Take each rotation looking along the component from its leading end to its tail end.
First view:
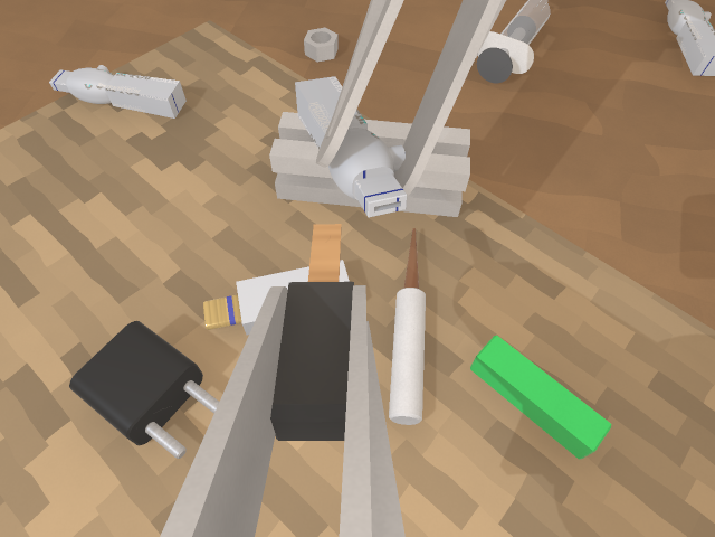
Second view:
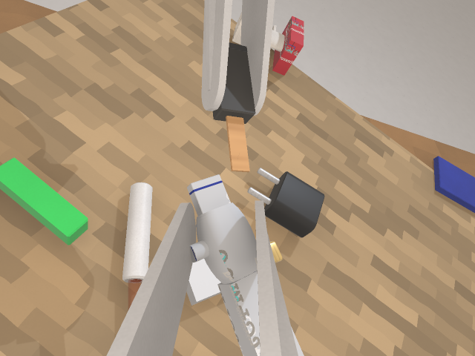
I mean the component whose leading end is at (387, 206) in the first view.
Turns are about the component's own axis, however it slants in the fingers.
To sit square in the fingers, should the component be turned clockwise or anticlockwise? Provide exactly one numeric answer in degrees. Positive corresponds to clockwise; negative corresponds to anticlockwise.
29
